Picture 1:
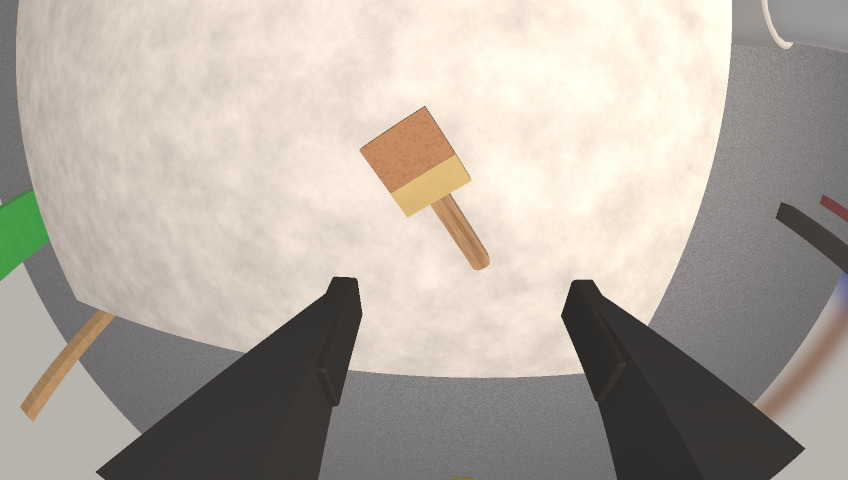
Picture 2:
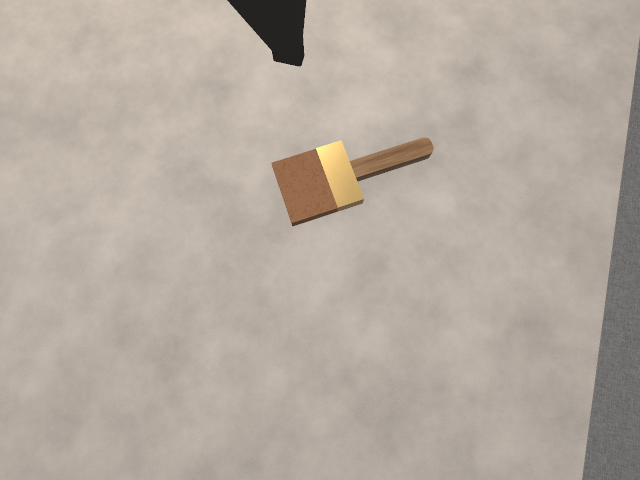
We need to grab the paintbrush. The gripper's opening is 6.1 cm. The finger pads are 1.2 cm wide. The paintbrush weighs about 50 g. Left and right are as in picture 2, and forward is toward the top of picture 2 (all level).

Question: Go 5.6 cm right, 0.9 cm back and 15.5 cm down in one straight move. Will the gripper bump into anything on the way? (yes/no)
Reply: no
